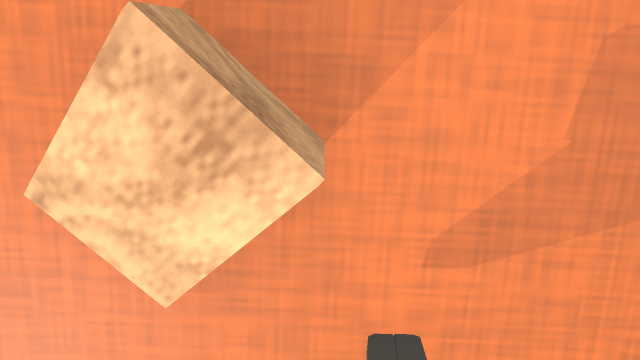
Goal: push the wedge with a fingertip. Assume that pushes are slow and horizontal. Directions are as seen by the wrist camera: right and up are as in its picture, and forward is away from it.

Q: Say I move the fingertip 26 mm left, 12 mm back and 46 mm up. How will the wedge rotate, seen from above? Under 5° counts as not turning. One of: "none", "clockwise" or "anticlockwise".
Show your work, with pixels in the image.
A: The push goes from (392, 340) to (283, 149).
In the image, it goes mostly up.
The center of mass is at (184, 152). Projected to the push's height, it's at (180, 156).
The push's line passes right of the center of mass.
Pushing up, right of the center of mass, turns it counterclockwise.
Answer: anticlockwise
